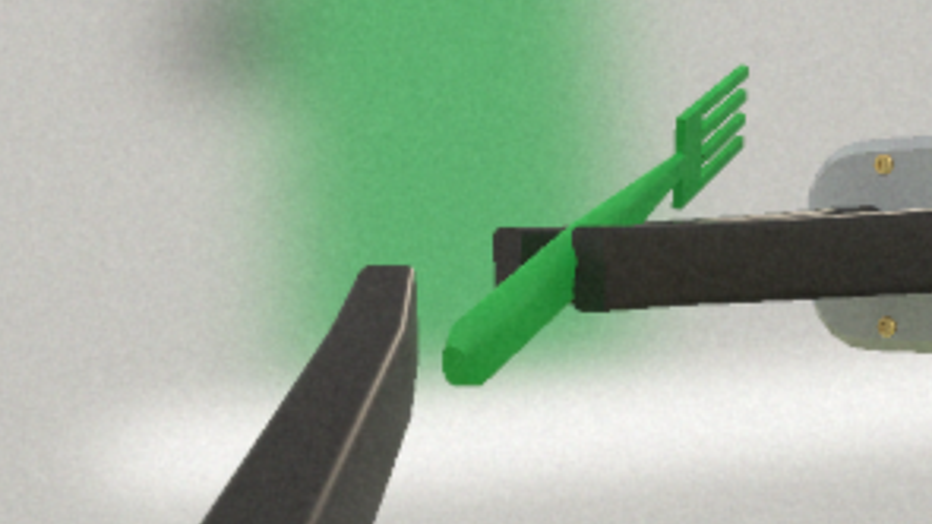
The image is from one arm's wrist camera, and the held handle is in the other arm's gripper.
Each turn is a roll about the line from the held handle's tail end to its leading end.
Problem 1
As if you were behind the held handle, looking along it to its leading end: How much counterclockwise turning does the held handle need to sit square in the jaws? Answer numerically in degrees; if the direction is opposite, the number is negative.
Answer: -20
